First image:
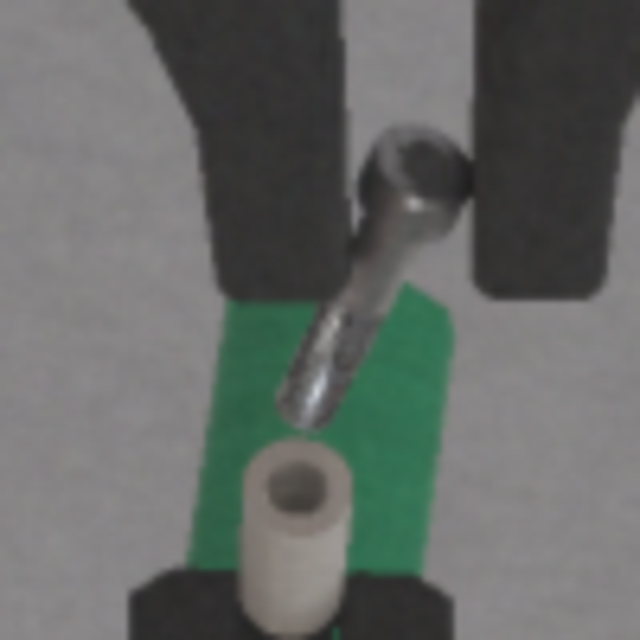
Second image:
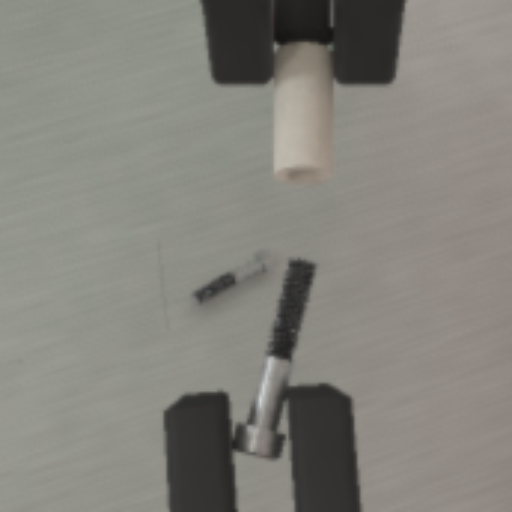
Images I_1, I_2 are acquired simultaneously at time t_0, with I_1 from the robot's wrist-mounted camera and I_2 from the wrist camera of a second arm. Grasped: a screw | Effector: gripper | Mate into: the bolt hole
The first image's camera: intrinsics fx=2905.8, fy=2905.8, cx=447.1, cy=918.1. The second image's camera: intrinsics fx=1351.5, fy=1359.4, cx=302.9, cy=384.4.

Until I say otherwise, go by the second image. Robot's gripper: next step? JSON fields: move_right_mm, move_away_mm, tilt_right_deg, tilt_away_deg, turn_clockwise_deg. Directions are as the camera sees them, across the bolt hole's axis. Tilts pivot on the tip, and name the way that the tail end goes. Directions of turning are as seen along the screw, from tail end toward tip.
{"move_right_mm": 0.0, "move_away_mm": -0.1, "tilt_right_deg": 14, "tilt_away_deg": -6, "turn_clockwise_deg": 0}

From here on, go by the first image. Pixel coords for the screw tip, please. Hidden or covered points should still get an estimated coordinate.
(304, 407)

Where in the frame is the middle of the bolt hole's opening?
(298, 487)

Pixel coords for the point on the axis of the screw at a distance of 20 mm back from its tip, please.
(400, 212)

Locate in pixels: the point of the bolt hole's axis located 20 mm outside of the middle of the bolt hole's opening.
(310, 333)

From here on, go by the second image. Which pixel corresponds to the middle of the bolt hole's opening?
(303, 175)

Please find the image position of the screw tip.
(303, 260)

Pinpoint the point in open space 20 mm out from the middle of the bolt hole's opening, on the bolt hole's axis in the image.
(303, 335)

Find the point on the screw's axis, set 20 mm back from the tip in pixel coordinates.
(263, 420)

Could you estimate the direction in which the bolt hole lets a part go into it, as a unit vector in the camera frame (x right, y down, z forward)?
[0.00, -0.99, 0.16]

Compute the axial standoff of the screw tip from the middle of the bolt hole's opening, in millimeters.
11 mm

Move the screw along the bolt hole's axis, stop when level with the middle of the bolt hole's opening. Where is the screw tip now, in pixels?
(303, 176)

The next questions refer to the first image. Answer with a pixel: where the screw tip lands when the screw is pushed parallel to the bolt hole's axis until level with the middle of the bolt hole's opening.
(298, 486)

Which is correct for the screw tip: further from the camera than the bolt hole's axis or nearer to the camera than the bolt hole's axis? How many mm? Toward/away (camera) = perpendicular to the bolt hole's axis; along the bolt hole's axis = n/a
0 mm
